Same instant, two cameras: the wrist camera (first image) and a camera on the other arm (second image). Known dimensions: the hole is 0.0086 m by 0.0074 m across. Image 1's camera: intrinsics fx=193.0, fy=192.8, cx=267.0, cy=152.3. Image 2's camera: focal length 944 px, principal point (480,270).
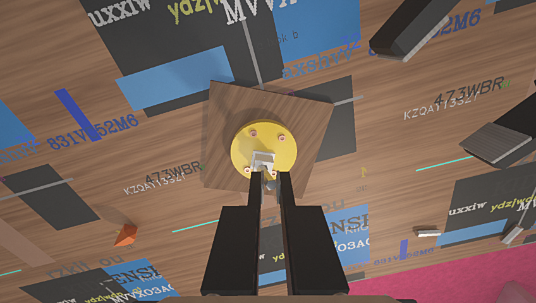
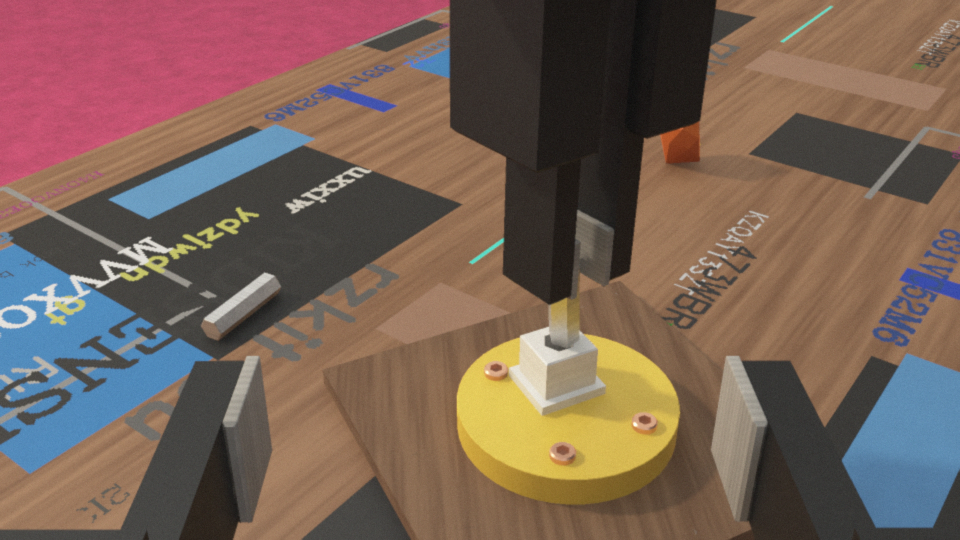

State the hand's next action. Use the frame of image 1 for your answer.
Tilt the gripped piece's tail end 13 degrees left and 9 degrees away from the camera, pivoting on its tip. Twist it 11 degrees clockwise, as seen from its tail end. Shift the gripped piece 2 mm right. Then push it straight in.
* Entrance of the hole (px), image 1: (263,168)
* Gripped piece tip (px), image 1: (261,169)
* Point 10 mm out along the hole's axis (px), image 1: (263,175)
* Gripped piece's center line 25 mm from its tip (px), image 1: (269,182)
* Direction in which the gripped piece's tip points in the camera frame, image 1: [-0.27, -0.29, 0.92]
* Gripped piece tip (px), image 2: (564,336)
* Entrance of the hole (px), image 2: (558,341)
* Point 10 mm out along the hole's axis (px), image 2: (560,309)
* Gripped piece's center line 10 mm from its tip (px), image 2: (563,311)
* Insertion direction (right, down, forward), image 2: [0.00, 0.84, 0.55]
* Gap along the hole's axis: 1 mm
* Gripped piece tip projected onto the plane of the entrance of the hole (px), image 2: (564,339)
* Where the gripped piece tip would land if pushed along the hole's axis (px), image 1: (261,168)
